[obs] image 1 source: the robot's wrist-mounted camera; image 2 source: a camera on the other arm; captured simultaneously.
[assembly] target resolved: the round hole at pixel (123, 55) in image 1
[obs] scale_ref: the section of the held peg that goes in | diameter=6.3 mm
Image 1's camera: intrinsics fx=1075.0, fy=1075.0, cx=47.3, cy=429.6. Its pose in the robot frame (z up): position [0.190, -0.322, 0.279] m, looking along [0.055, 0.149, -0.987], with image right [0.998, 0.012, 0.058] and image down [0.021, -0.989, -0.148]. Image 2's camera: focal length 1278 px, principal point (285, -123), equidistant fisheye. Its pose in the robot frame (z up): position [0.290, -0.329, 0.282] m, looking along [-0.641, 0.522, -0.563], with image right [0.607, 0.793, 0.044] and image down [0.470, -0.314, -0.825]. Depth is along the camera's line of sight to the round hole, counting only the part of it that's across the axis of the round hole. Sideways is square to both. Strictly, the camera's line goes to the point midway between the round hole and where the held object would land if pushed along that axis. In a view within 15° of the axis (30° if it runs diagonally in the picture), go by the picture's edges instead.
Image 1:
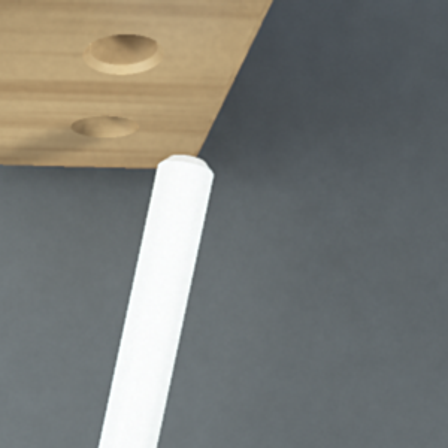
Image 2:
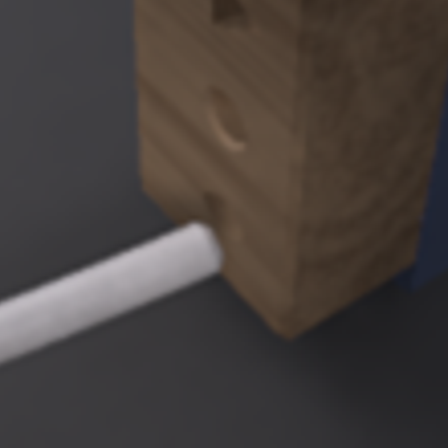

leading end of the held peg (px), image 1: (187, 161)
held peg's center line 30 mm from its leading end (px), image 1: (133, 419)
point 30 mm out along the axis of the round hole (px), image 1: (126, 333)
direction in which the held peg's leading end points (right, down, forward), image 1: [0.21, -0.98, 0.02]
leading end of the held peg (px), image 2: (215, 243)
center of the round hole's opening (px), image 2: (224, 118)
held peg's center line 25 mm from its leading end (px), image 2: (18, 326)
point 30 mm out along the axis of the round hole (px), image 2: (3, 227)
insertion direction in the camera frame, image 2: [0.79, -0.32, 0.53]
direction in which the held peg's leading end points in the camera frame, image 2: [0.89, -0.33, 0.31]
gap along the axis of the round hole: 7.4 mm
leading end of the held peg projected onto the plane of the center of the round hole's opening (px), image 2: (265, 216)
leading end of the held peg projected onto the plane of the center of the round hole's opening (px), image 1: (186, 99)
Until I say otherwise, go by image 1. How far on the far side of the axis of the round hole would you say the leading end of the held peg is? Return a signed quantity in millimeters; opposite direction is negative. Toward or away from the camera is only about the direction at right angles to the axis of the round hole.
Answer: 11.1
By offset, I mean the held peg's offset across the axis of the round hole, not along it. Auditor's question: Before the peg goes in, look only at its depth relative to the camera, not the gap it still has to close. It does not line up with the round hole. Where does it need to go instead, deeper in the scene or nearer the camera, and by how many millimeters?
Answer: Nearer the camera, 11.1 mm
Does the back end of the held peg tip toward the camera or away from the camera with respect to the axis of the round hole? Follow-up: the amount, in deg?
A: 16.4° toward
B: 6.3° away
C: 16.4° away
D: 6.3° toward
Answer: B
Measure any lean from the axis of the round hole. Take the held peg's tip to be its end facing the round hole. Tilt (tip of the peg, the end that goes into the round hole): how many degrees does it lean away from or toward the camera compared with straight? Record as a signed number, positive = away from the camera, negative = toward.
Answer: -6.3°
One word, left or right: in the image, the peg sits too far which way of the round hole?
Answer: right
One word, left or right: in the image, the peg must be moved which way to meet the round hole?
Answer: left
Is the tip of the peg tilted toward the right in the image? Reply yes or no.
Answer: yes
